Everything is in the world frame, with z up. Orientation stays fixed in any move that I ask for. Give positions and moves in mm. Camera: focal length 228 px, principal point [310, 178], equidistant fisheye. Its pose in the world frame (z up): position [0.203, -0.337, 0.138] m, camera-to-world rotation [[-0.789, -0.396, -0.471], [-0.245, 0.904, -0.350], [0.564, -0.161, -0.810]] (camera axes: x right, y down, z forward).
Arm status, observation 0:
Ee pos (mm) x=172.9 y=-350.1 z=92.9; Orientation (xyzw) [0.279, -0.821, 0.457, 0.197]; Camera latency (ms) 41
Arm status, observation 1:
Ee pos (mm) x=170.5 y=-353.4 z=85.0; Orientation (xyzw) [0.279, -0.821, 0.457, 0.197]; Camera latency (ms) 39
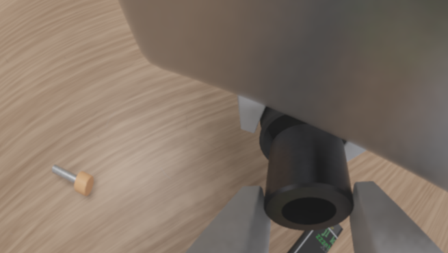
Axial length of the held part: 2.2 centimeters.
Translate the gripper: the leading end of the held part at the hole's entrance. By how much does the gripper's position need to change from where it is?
x=1.7 y=-3.9 z=-3.4
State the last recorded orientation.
[0.279, -0.821, 0.457, 0.197]
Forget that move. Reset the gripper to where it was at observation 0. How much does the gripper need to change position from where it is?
x=2.4 y=3.3 z=7.9
